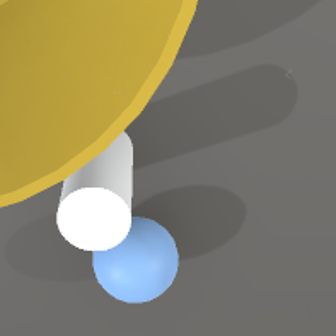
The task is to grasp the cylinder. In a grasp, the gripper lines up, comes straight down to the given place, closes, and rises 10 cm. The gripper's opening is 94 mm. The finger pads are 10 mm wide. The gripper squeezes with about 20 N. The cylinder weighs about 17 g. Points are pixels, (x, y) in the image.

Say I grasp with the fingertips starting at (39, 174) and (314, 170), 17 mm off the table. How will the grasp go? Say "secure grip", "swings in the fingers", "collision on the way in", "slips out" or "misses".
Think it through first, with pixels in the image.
Way in: clear.
The fingers overlap it by 33 mm from their tips.
Width at the pads: 21 mm
Once gripped, the pads press on it head-on.
Weight: about 17 g
Center of mass: (98, 182), 1 mm horizontally from the middle of where it's gripped
The pads can hold that.
Answer: secure grip
